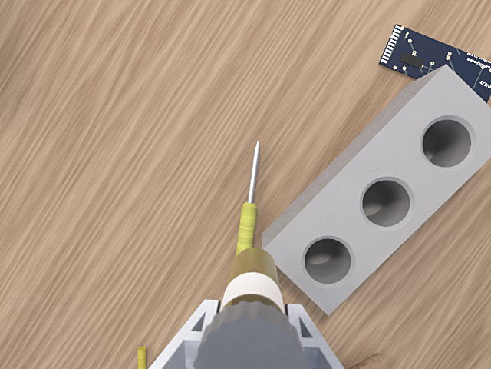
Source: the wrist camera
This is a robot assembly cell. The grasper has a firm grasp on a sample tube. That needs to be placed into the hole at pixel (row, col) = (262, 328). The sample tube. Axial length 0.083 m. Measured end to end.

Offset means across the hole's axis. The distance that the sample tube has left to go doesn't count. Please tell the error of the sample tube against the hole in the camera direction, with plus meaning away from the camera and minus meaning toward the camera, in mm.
-11.9 mm

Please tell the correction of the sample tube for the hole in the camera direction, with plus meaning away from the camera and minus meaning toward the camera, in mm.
+11.9 mm

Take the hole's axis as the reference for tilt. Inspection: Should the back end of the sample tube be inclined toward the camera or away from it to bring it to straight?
The back end should be inclined 2° away from the camera.

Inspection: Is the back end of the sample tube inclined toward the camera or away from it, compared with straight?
The back end is inclined 2° toward the camera.

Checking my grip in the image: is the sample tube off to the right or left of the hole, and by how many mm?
Left, 33.1 mm

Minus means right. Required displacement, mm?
-33.1 mm

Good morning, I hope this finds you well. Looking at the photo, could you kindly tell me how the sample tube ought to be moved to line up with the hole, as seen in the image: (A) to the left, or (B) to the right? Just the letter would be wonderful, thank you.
B
